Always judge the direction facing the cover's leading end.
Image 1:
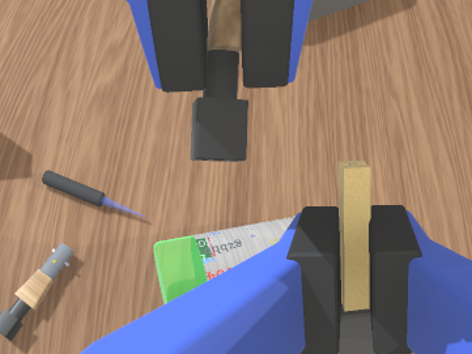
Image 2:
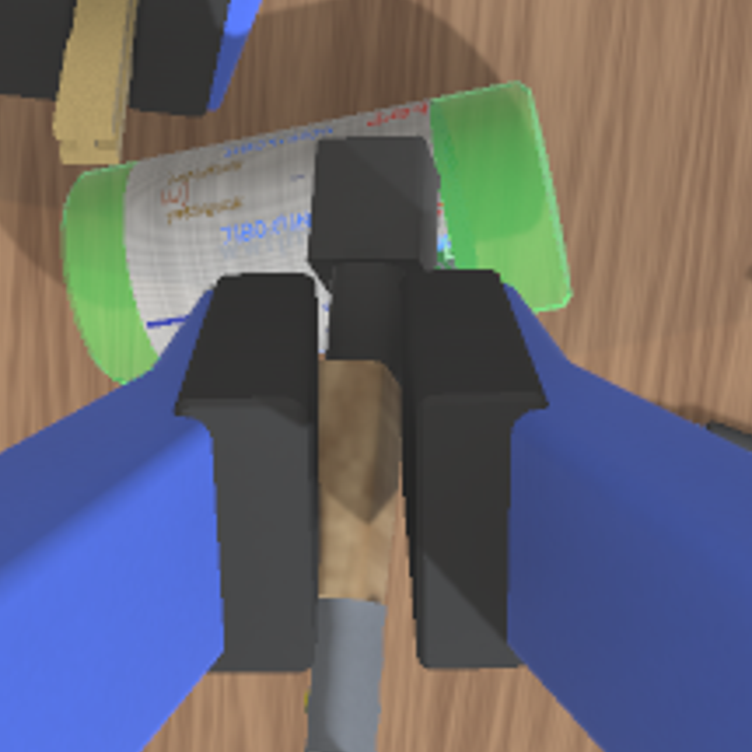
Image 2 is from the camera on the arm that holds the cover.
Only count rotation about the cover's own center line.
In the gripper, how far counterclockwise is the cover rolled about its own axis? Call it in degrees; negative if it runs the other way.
-11
